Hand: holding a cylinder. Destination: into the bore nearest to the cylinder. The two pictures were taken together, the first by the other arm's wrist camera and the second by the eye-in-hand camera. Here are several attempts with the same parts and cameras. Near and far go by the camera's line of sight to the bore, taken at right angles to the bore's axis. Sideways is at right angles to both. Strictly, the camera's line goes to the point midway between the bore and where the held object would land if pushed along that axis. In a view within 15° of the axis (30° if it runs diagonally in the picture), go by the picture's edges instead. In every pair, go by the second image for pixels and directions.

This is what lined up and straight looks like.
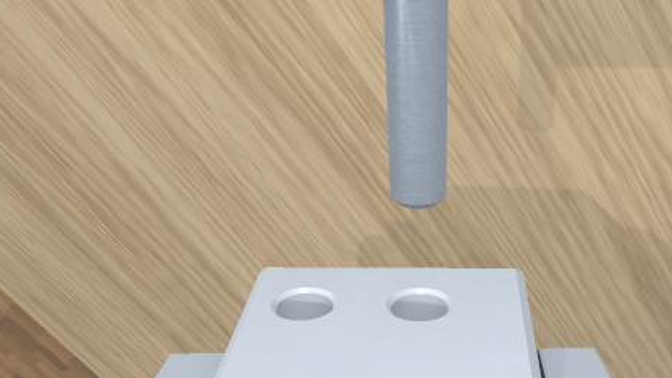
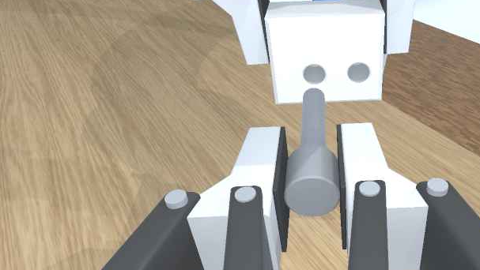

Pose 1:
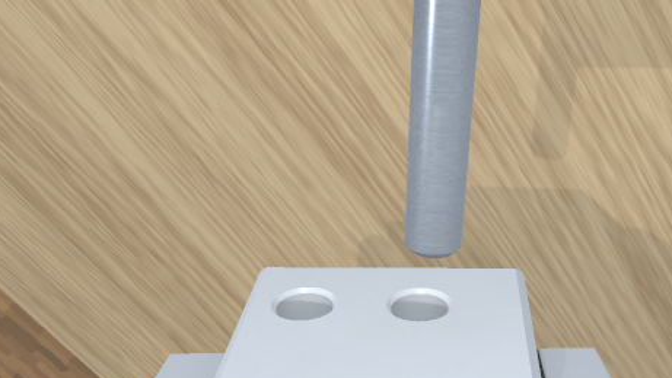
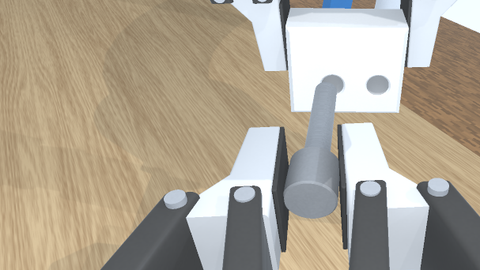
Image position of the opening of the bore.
(332, 85)

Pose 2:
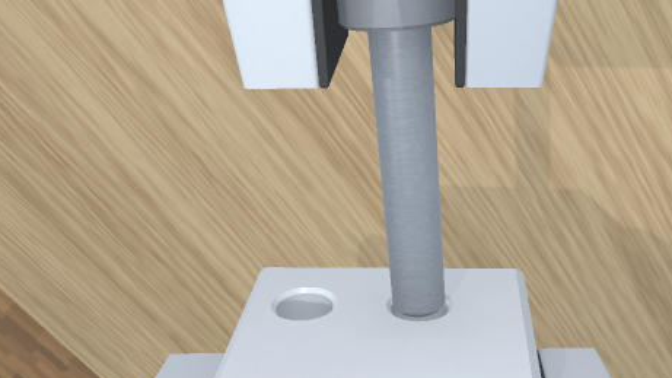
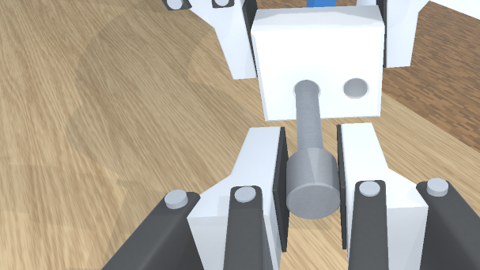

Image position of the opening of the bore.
(306, 92)

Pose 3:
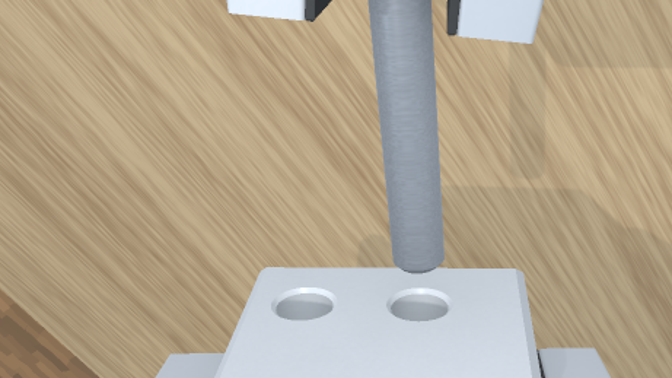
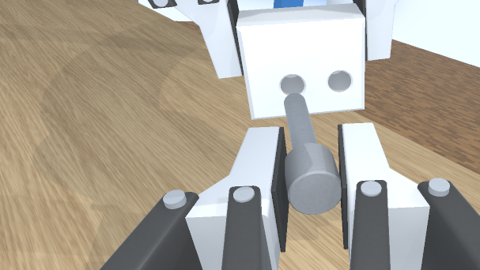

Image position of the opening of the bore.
(292, 86)

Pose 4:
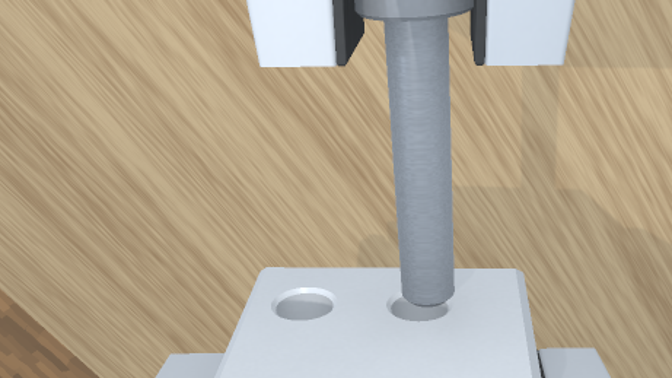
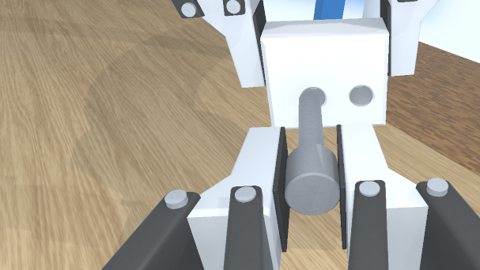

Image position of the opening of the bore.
(313, 99)

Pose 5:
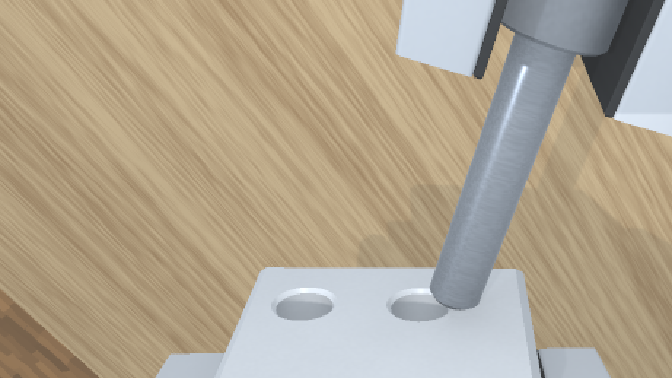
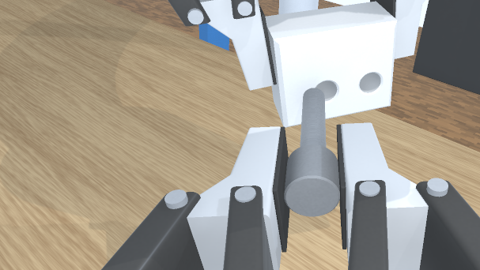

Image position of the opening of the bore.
(326, 92)
